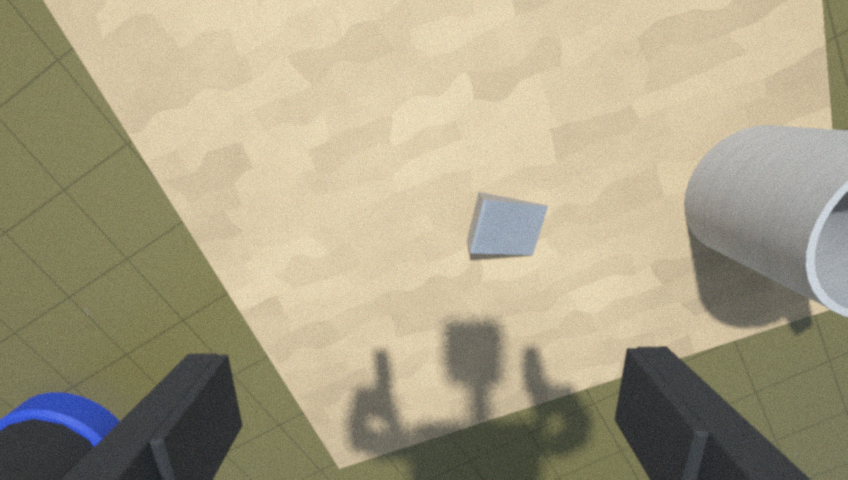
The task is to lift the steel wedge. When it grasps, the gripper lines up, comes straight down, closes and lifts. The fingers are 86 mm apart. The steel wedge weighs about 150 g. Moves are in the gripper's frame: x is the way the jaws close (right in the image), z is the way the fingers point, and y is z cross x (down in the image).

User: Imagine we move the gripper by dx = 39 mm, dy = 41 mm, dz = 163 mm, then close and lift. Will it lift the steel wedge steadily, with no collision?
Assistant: No
